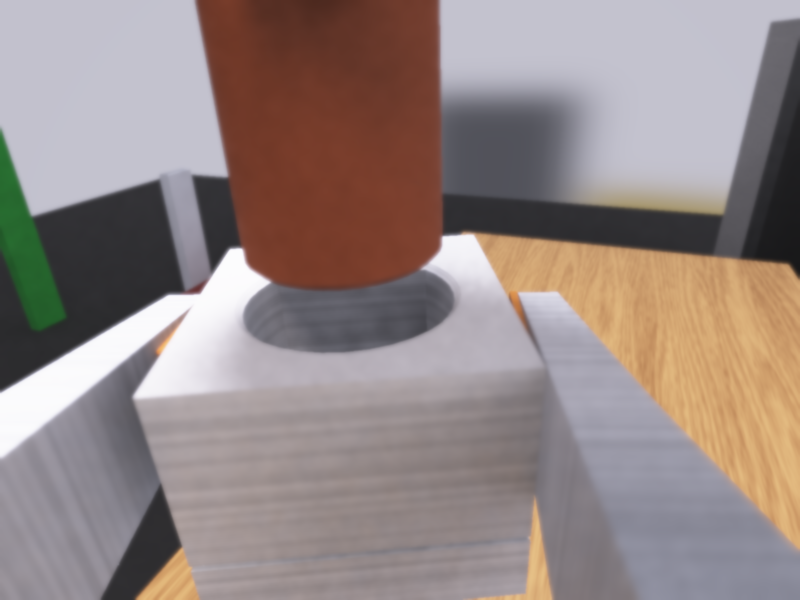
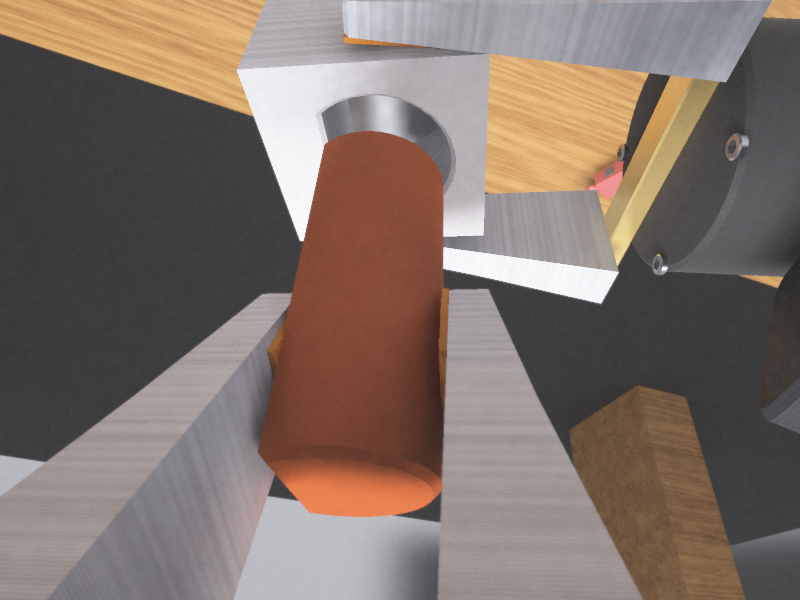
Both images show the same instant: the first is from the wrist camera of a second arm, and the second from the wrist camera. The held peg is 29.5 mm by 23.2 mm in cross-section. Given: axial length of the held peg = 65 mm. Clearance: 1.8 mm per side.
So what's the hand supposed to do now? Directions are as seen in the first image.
It's lined up and straight, so guide it straight in.
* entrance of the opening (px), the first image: (349, 294)
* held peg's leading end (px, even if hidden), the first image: (345, 252)
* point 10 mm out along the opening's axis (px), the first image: (343, 233)
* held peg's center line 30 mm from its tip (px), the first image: (323, 30)
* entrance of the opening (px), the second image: (377, 164)
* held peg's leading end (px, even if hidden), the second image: (375, 185)
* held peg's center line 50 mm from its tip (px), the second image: (350, 396)
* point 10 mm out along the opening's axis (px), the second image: (374, 195)
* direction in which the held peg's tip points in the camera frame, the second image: [0.04, -0.80, 0.59]
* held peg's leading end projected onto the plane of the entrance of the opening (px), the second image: (377, 164)
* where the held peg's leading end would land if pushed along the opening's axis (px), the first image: (349, 294)
